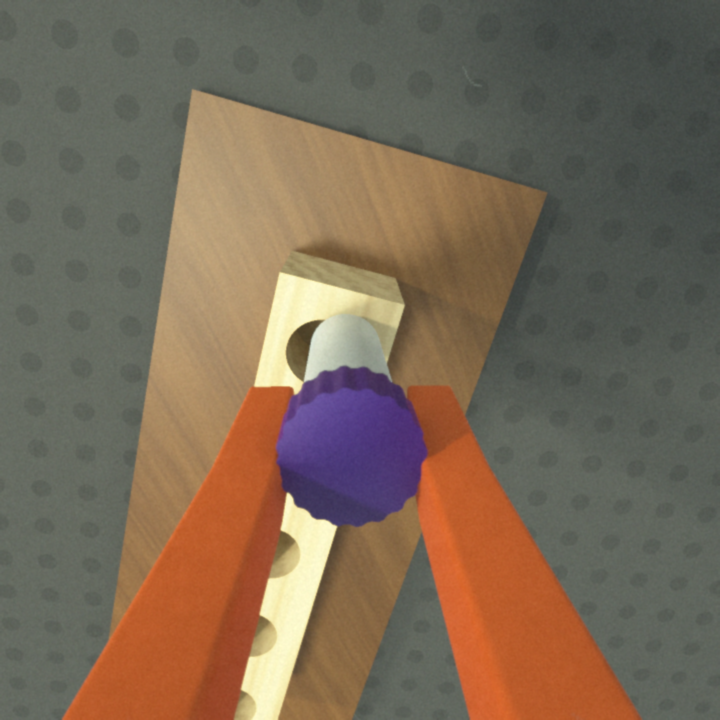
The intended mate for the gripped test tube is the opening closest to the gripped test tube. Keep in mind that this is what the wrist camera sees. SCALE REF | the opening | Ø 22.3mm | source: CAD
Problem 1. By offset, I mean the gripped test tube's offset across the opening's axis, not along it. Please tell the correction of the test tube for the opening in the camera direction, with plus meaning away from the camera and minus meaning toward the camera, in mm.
+3.8 mm

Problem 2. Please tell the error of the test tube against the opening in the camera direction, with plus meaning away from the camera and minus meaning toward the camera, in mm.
-3.8 mm

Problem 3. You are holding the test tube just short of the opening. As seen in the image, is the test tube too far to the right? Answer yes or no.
Yes

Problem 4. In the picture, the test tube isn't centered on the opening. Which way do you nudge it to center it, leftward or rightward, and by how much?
Leftward, 7.1 mm

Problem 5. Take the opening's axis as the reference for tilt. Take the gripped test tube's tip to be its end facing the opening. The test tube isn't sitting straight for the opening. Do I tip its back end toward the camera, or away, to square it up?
Away

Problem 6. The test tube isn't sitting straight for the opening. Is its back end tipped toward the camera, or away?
Toward

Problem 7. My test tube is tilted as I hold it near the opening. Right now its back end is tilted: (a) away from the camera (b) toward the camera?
b
